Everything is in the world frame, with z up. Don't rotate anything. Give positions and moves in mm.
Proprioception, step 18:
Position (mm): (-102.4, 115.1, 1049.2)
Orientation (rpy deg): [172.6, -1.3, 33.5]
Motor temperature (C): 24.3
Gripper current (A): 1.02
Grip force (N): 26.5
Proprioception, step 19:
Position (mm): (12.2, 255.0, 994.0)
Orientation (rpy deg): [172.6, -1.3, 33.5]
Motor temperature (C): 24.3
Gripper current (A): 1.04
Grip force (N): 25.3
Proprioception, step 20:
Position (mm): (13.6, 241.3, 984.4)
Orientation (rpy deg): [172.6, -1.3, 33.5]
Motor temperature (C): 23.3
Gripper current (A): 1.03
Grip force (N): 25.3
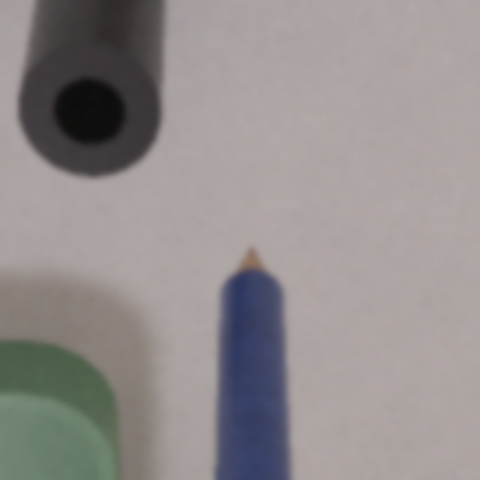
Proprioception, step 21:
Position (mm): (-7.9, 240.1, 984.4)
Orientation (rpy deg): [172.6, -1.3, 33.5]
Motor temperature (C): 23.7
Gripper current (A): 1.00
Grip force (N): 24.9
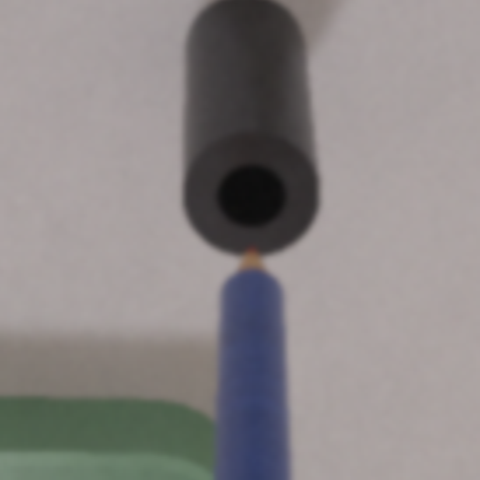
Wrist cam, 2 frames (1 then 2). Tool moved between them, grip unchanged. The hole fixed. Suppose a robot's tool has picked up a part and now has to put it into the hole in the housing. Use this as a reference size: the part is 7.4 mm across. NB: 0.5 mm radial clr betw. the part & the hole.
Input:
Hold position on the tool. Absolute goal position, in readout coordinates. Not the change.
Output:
(-7.9, 240.1, 984.4)
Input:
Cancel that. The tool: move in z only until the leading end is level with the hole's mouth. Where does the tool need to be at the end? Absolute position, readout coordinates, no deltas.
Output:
(-7.9, 240.1, 976.2)
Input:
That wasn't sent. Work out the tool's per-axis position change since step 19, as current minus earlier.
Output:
(-20.1, -14.9, -9.6)
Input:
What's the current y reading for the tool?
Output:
240.1 mm
